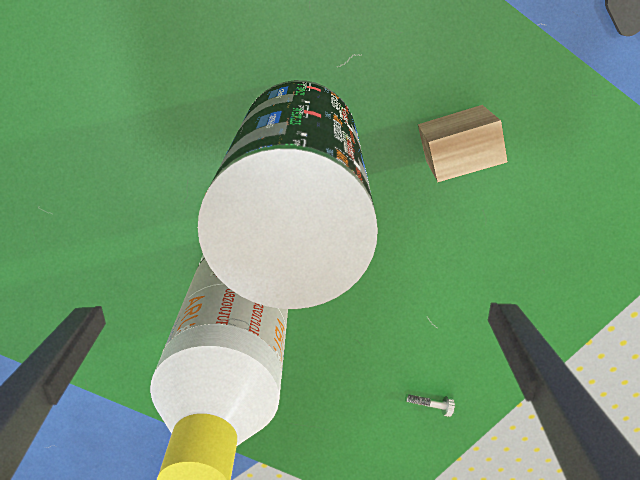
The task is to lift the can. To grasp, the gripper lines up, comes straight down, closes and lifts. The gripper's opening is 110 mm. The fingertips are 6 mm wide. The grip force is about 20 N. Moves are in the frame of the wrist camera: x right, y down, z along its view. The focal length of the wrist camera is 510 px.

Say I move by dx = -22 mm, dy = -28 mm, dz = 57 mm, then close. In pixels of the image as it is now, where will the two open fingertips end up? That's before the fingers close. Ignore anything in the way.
[109, 222] and [385, 220]

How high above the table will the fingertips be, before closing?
106 mm

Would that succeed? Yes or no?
Yes
